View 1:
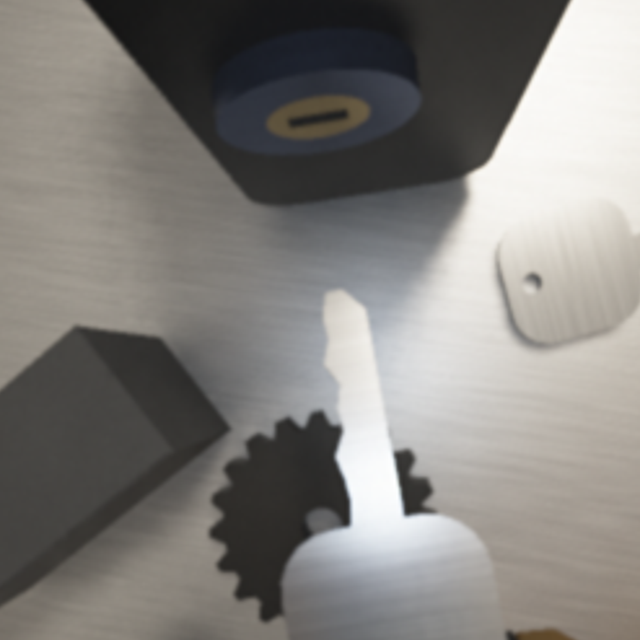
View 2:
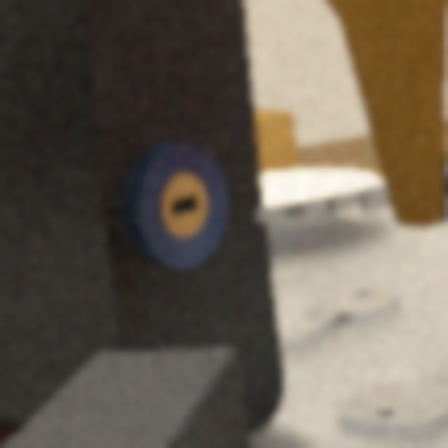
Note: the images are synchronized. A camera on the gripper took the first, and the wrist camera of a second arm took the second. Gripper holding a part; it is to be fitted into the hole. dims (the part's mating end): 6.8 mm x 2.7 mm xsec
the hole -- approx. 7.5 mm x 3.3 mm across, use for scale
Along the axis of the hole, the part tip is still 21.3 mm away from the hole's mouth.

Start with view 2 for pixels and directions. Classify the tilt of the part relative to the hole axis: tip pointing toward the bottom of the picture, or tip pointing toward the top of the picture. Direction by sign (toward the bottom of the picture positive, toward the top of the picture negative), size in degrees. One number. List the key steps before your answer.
Tip at (260, 215)
20 mm back along its center line: (342, 200)
If it were straight, that would be at (340, 220)
The difference has a component of 20.0 px toward the top of the picture
At about 5.45 px/mm, that's 20.0 / 5.45 = 3.7 mm
Its tail end leans asin(3.7 / 20) = 11° that way, so its tip points toward the bottom of the picture
Final answer: 11
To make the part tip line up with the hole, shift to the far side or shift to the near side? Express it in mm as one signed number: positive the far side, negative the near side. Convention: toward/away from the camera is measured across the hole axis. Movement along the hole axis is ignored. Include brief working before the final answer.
View 2: tip at (260, 215), hole at (184, 205)
View 1: tip at (334, 294), hole at (318, 118)
Let g be the gap along the axis, d the offset away from view 2's camera, and s the offset downward in view 2
s ≈ 0.9 mm
In view 2 it looks 14.7 mm out along the axis: 0.7 g + 0.71 d = 14.7
In view 1 it looks -0.6 mm across the axis (right is positive): 0.98 d - 0.18 s = -0.6
Solving: g = 21.5 mm, d = -0.4 mm
Final answer: 0.4
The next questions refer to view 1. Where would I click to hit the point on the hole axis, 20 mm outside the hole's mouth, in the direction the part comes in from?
(337, 282)
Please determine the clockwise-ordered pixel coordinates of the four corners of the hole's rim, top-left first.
(286, 118), (347, 108), (349, 118), (290, 128)
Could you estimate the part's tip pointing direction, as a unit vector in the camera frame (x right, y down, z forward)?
[-0.17, -0.98, 0.08]
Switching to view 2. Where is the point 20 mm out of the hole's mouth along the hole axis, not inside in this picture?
(256, 210)
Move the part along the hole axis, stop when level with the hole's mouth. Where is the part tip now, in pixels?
(183, 210)
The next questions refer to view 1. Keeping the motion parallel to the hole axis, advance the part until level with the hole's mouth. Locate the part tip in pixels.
(313, 121)
